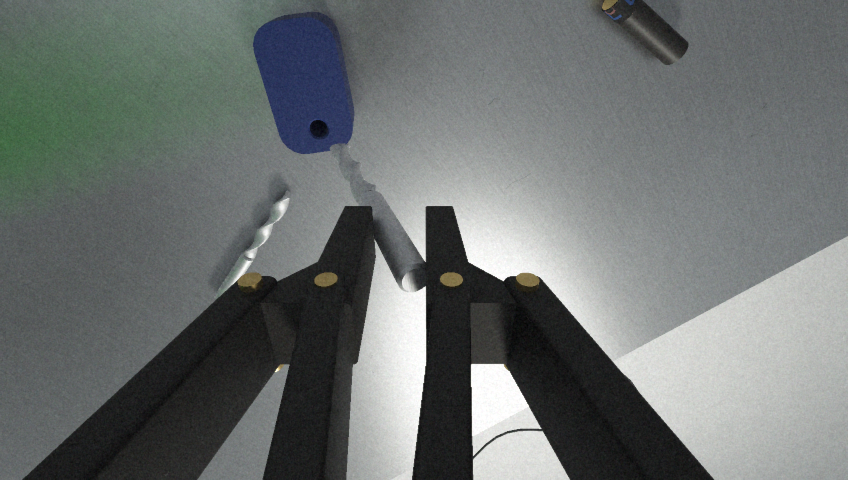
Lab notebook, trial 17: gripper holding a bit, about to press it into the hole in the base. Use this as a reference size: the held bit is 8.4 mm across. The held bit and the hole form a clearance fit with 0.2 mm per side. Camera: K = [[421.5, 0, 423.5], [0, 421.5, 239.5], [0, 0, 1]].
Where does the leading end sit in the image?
[339, 147]

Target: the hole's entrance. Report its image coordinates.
[318, 129]

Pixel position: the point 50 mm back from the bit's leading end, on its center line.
[368, 198]

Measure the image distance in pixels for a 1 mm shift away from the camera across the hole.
2.0

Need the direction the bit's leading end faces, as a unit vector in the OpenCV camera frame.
[-0.34, -0.50, 0.80]

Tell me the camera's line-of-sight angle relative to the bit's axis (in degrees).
21°

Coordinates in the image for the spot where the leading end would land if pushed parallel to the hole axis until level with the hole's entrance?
[344, 120]

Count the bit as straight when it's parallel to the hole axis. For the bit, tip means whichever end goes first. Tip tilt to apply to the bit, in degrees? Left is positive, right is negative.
-13°

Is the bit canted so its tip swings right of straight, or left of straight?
Left

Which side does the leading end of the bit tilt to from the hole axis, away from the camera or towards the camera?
away

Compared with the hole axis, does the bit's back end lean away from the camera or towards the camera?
towards

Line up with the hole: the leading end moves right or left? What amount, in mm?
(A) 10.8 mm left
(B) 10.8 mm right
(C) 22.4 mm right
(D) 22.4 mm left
A

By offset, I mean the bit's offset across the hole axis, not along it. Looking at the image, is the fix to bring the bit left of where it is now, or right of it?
The fix is to bring it left.

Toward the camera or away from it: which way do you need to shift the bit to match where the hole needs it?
Away
